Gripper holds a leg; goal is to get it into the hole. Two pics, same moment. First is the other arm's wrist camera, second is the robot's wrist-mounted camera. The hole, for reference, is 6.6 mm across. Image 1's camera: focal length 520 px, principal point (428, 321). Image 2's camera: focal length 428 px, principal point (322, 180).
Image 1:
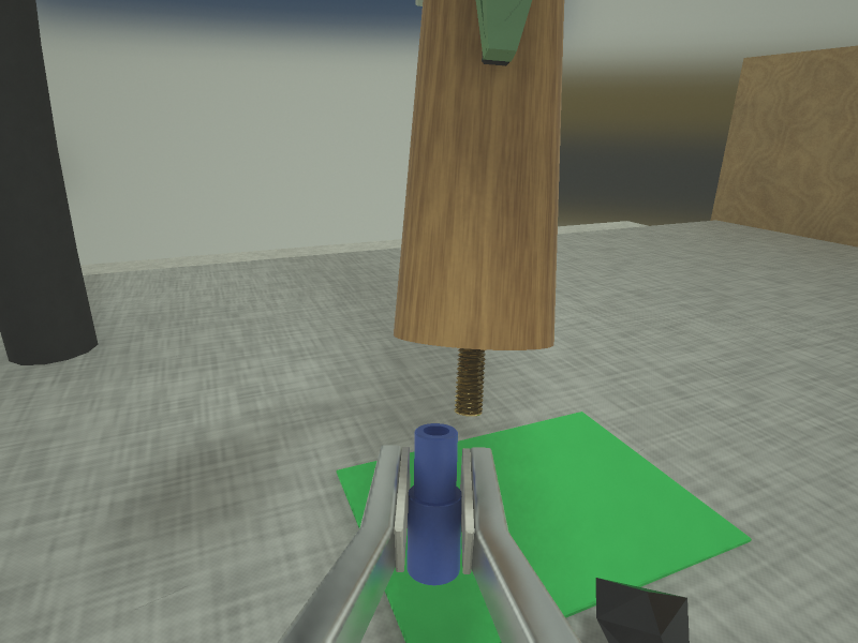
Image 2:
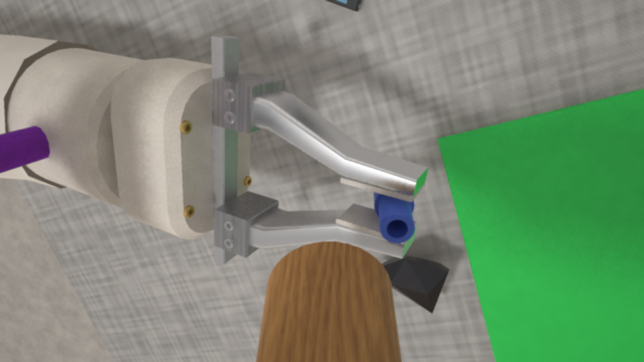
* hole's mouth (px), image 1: (436, 430)
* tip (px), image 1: (468, 412)
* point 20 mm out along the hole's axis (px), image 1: (437, 352)
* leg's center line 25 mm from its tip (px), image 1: (475, 292)
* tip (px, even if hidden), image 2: (329, 259)
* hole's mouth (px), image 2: (397, 229)
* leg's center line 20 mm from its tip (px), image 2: (329, 305)
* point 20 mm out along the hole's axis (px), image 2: (402, 264)
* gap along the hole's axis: 11.8 mm
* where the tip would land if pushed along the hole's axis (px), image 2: (332, 239)
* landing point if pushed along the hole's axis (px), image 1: (466, 466)
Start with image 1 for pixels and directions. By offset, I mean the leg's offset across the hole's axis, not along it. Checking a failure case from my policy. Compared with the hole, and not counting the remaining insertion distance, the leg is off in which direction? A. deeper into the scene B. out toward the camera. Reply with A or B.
B
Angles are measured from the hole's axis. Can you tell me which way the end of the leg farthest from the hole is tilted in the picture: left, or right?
Right
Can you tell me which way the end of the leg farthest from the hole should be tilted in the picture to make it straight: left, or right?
Left
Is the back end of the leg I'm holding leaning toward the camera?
No.
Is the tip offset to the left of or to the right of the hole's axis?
right
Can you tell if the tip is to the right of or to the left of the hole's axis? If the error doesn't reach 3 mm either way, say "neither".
right
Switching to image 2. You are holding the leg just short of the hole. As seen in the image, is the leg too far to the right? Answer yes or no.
No
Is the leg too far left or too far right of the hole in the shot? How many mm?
Left, 20.2 mm
